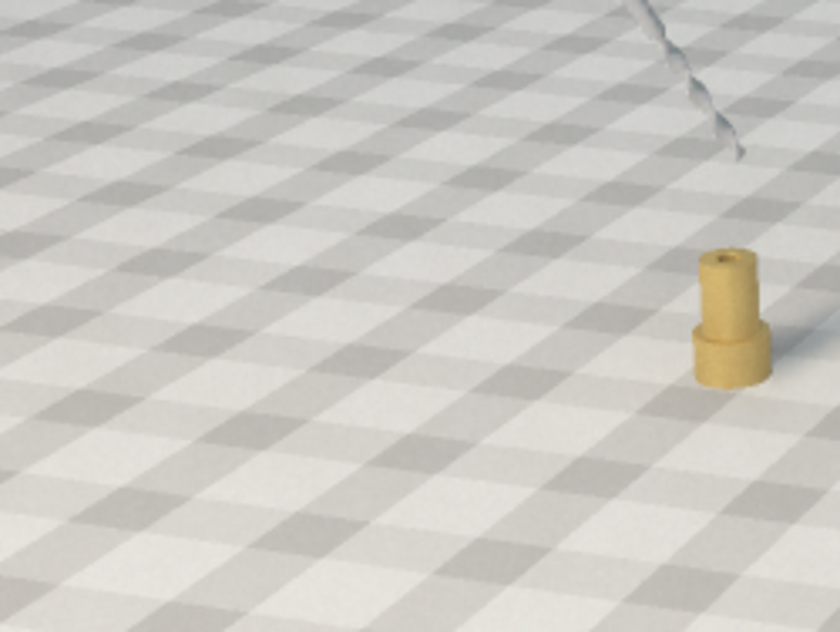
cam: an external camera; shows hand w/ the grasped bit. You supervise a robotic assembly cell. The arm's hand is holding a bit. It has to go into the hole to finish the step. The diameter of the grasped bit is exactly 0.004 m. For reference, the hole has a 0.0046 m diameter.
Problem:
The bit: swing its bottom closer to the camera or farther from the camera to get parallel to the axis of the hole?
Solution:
Closer

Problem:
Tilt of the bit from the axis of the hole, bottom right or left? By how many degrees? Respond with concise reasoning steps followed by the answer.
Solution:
Bottom at (740, 155)
30 mm back along its center line: (667, 49)
If it were straight, that would be at (734, 14)
The difference has a component of 67.4 px left
At about 5.16 px/mm, that's 67.4 / 5.16 = 13.1 mm
Its rear end leans asin(13.1 / 30) = 26° that way, so its bottom points right
Answer: Right, 26°

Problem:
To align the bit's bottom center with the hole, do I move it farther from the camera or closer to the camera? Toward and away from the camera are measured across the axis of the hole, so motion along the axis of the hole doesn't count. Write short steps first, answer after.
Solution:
Bottom at (740, 155), hole at (728, 257)
Gap along the axis ≈ 26.8 mm
Pushed straight in, it lands at (745, 277)
Its miss has a component of 20.4 px closer to the camera
Scale that way ≈ 1.68 px/mm
Offset = 20.4 / 1.68 = 12.1 mm
Answer: Farther

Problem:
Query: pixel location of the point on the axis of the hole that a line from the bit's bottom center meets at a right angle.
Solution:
(722, 137)
